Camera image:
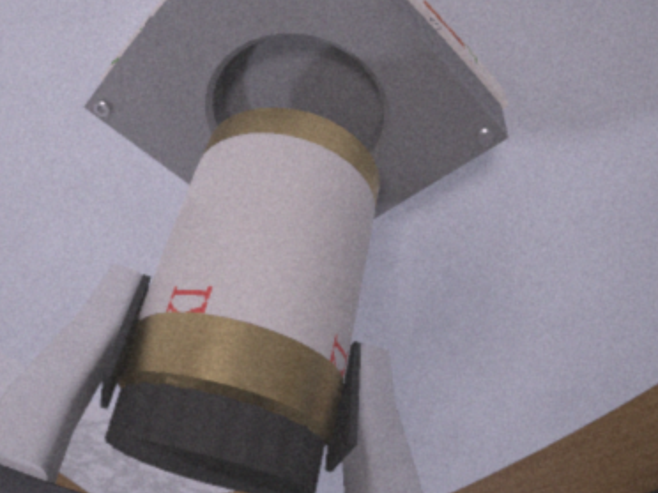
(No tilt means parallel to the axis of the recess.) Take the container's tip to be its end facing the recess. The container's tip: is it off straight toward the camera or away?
Toward, by 11.3°.

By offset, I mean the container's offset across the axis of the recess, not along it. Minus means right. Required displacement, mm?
3.2 mm

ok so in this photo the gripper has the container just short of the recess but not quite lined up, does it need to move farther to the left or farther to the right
farther to the left

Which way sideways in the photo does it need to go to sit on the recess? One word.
left

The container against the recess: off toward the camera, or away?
away

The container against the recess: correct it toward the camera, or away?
toward the camera

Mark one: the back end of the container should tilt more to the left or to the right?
right

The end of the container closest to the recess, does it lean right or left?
It leans right.
